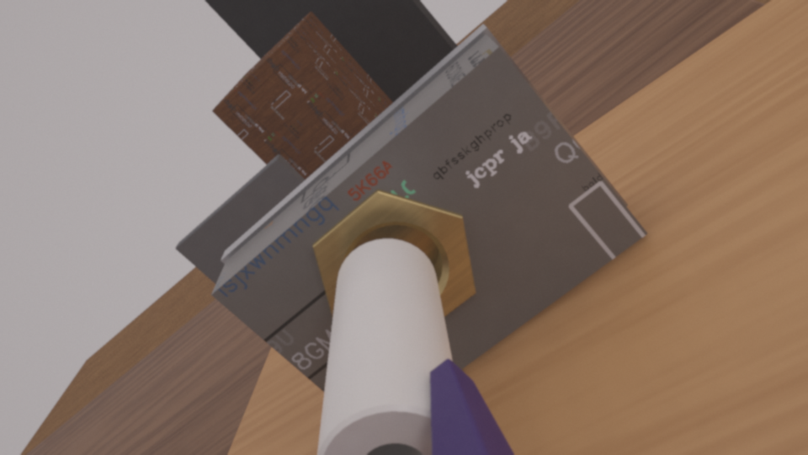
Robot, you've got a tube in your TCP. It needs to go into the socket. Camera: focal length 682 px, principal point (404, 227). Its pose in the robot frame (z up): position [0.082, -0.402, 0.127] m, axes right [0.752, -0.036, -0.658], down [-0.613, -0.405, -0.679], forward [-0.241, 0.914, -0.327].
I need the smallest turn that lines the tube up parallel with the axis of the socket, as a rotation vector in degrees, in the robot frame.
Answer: [2, 0, -2]
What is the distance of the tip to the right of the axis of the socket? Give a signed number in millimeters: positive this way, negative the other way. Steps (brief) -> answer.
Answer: Tip at (387, 284), socket at (396, 270)
Gap along the axis ≈ 13.6 mm
Pushed straight in, it lands at (386, 264)
Its miss has a component of 9.2 px left
Scale that way ≈ 3.1 px/mm
Offset = 9.2 / 3.1 = 3.0 mm
So: -3.0
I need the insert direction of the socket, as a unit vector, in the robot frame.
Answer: [0.00, 1.00, 0.00]
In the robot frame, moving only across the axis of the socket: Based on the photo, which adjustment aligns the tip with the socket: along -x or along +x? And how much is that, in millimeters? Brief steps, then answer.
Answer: Move right ≈ 3.0 mm, along [0.77, 0.00, -0.64]
Move to the far side ≈ 2.5 mm, along [-0.64, 0.00, -0.77]
x: 3.0 × 0.77 + 2.5 × -0.64 = 0.7 mm
So: +x, 0.7 mm
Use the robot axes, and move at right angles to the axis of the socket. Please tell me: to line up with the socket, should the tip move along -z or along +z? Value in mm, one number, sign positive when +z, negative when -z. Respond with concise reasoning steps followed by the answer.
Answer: Move right ≈ 3.0 mm, along [0.77, 0.00, -0.64]
Move to the far side ≈ 2.5 mm, along [-0.64, 0.00, -0.77]
z: 3.0 × -0.64 + 2.5 × -0.77 = -3.8 mm
So: -3.8
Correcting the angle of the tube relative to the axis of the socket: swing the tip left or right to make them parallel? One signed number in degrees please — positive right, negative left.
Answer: 0
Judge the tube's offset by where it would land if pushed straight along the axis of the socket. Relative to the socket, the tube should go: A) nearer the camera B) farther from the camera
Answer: B
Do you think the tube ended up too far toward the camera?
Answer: Yes
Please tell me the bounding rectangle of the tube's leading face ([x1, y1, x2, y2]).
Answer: [337, 239, 436, 327]
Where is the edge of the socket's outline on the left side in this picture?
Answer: (348, 272)
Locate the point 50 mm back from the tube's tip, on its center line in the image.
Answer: (390, 379)
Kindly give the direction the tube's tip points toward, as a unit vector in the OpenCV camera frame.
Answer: [-0.04, -0.37, 0.93]
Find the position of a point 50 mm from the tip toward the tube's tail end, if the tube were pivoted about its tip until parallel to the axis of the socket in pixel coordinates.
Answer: (390, 386)
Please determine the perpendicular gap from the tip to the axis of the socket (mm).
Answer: 3.9 mm
